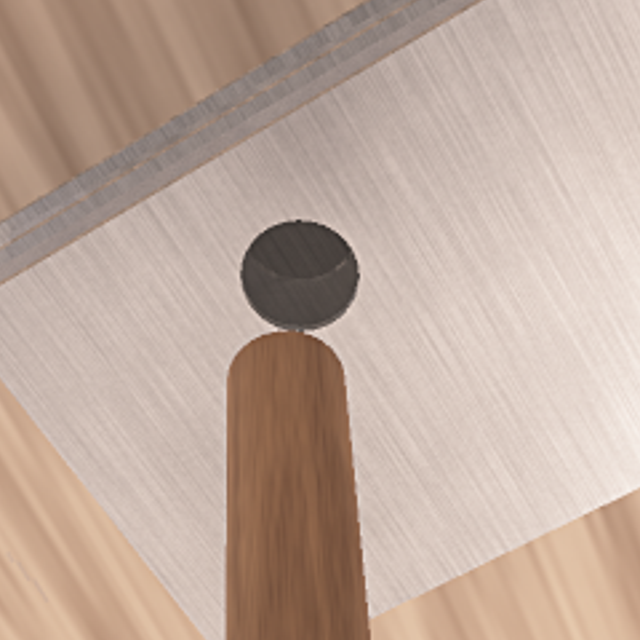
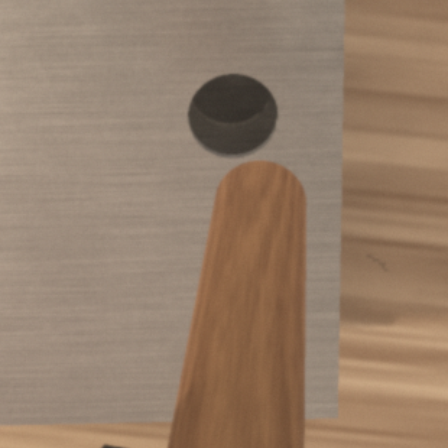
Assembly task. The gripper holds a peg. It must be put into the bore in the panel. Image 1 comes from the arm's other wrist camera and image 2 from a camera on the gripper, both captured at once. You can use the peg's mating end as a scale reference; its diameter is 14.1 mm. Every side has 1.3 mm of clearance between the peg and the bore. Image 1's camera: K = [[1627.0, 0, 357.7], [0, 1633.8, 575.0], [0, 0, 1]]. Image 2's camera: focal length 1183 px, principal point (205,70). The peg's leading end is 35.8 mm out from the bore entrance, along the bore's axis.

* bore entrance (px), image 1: (299,276)
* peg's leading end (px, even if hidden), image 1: (285,375)
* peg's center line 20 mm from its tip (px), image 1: (290,472)
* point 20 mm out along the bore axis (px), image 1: (299,340)
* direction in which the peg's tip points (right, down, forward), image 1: [-0.06, -0.63, 0.78]
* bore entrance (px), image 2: (233,116)
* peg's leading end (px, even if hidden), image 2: (261,199)
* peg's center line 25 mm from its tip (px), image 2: (253,274)
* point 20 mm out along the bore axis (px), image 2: (236,158)
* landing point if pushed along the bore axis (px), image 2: (251,117)
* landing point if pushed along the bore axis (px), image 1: (289,256)
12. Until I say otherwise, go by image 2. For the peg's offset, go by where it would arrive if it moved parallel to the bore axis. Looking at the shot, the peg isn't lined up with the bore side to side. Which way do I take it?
Left
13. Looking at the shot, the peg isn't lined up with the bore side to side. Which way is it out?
Right
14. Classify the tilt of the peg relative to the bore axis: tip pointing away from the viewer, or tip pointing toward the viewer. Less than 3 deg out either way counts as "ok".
ok
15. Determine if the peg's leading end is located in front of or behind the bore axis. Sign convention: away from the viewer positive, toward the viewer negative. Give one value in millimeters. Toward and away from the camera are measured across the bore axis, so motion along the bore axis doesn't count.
0.5
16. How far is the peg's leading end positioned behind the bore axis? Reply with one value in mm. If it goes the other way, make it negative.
0.5
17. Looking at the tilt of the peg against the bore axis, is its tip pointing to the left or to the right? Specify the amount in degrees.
5 deg right
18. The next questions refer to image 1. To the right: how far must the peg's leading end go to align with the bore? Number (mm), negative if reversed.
1.5
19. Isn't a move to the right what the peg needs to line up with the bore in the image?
Yes
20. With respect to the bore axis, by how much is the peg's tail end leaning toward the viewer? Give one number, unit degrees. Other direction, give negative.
-5
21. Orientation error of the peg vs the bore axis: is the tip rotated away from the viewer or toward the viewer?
toward
